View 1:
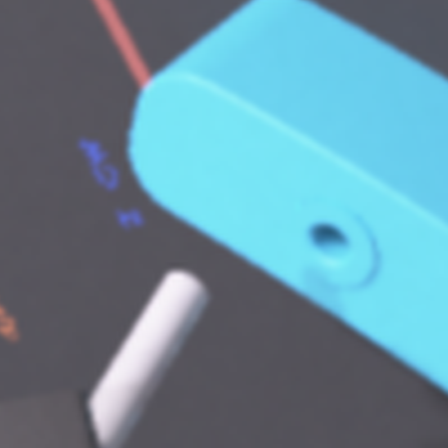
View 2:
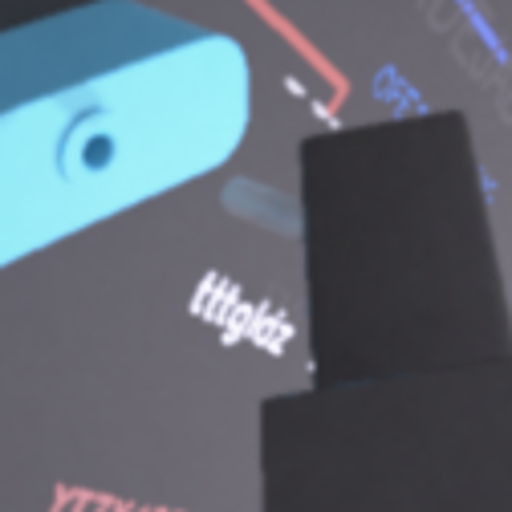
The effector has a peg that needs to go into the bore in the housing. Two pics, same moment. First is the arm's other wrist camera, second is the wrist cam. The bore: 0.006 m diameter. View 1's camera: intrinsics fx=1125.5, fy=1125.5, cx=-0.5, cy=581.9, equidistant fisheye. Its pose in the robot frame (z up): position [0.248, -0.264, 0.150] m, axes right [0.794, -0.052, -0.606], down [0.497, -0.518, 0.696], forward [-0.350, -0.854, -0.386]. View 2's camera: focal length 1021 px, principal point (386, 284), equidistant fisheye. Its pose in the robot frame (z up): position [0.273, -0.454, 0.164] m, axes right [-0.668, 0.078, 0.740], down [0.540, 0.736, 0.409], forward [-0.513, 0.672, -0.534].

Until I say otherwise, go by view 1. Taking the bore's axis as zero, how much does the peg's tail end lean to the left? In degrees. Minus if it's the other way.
-10

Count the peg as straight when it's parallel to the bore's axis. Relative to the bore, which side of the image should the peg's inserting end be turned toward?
Right

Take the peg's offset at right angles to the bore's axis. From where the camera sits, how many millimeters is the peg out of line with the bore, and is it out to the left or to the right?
10.0 mm, to the left

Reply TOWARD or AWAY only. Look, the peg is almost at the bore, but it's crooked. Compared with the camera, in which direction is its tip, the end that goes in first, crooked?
TOWARD
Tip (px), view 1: (187, 288)
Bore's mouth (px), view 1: (329, 244)
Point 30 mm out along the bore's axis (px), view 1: (221, 373)
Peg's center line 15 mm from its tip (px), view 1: (131, 381)
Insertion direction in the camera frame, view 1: [0.61, -0.70, 0.39]
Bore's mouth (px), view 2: (98, 151)
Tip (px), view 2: (237, 195)
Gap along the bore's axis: 23.6 mm
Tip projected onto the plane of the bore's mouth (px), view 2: (146, 146)
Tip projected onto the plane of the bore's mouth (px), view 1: (275, 194)
